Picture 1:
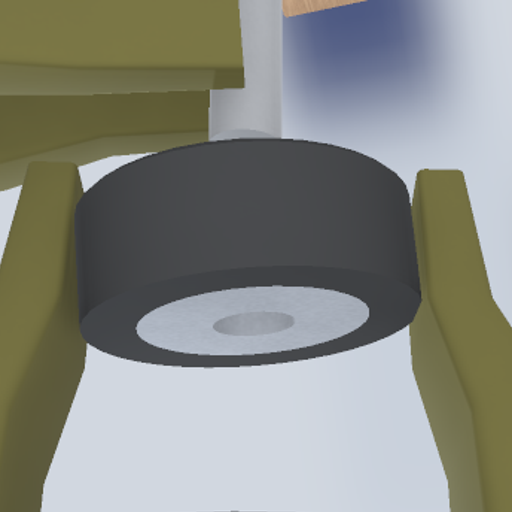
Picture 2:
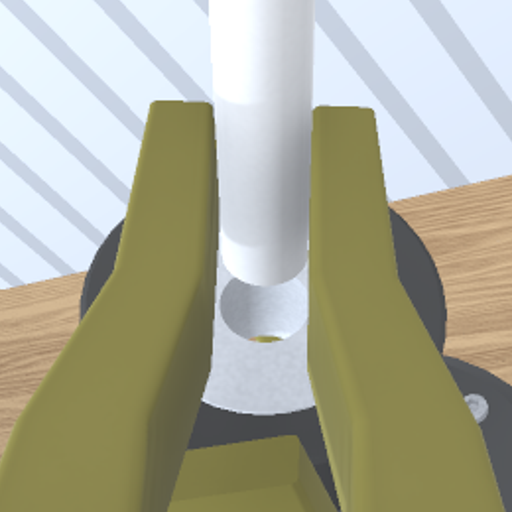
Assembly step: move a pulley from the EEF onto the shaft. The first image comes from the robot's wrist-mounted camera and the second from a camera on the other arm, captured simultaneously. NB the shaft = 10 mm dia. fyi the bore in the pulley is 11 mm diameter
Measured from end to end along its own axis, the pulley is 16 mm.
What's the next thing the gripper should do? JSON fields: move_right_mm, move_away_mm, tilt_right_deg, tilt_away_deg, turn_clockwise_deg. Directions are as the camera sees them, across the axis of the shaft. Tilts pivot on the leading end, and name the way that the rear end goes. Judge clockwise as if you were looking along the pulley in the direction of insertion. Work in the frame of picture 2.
{"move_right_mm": 0.1, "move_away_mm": 0.0, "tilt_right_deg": 0, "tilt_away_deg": -5, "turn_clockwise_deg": 0}
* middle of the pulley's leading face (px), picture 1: (244, 211)
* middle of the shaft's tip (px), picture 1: (245, 146)
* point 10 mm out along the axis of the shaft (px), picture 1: (245, 214)
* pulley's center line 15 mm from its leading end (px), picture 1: (254, 318)
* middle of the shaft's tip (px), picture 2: (265, 252)
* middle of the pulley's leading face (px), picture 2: (264, 304)
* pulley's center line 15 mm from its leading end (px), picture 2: (266, 367)
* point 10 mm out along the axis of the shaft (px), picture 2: (265, 306)
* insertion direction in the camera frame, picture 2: [0.07, -0.57, -0.82]
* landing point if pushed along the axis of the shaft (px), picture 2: (264, 253)
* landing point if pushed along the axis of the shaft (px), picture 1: (245, 146)
